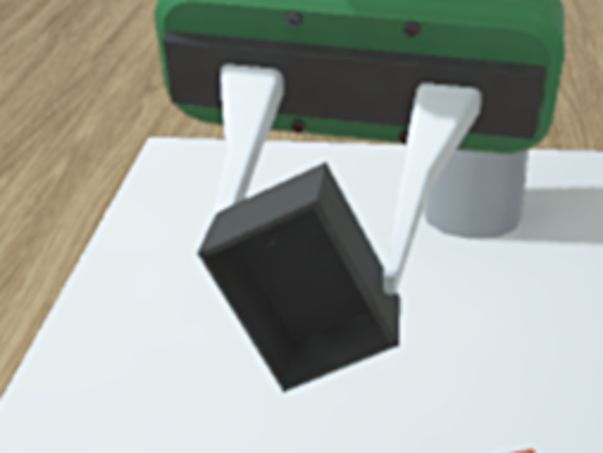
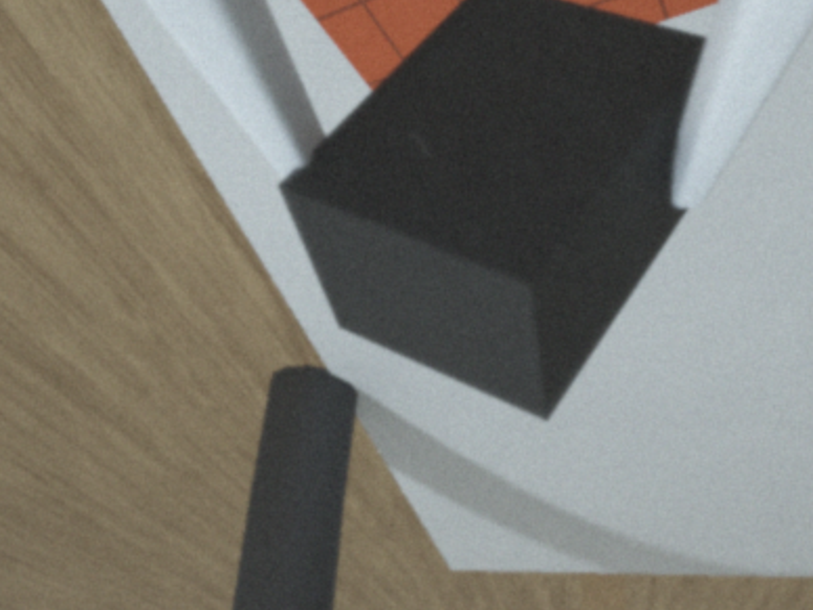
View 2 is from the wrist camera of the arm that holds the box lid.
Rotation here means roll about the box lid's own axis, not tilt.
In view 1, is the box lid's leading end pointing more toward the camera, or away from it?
Toward
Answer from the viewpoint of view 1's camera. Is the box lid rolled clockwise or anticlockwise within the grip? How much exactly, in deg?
Anticlockwise, 30 deg
